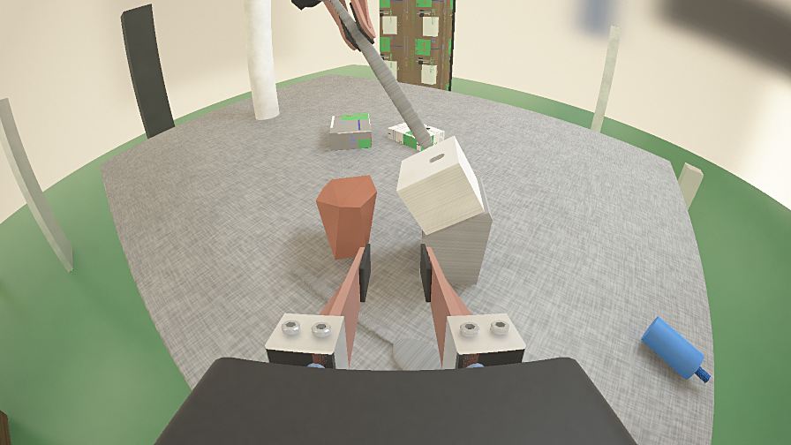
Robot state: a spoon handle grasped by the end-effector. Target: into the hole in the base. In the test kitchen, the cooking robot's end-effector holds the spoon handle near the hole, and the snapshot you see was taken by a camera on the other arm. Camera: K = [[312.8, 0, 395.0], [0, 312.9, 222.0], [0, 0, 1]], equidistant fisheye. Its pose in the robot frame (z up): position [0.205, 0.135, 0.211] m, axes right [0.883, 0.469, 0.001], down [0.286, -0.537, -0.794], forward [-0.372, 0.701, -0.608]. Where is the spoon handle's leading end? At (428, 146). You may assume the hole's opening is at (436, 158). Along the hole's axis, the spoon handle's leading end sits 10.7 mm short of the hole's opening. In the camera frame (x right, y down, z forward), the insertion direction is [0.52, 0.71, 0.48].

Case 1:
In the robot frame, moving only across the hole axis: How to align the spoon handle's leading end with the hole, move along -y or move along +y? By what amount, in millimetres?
+y, 0.2 mm
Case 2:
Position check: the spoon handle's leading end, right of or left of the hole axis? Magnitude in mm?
left, 0.6 mm
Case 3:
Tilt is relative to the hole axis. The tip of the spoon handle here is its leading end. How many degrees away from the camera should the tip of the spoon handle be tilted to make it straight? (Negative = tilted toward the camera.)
2°
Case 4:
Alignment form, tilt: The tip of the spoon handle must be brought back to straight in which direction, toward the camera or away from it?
The tip must be brought back 2° away from the camera.
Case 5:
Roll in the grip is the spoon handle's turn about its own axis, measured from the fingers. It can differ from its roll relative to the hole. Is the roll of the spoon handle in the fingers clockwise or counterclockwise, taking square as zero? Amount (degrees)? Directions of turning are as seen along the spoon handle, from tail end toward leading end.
Hard to tell from this view: probably between 13 degrees counterclockwise and 45 degrees counterclockwise. I'd look again from closer, or from another side.
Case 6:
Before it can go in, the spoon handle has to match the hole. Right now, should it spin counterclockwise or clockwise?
clockwise
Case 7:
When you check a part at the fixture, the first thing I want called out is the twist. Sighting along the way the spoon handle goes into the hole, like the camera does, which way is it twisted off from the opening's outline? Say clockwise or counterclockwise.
counterclockwise
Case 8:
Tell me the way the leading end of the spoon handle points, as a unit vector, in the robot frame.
[0.49, 0.17, -0.85]
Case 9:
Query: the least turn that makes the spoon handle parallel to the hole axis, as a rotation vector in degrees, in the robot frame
[1, 1, 1]
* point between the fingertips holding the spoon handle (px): (360, 40)
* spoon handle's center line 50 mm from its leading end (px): (391, 85)
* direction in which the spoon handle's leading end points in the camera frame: [0.52, 0.72, 0.46]
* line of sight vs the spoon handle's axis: 71 degrees
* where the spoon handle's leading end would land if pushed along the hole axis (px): (435, 158)
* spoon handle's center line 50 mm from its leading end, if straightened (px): (391, 86)
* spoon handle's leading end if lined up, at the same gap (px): (429, 146)
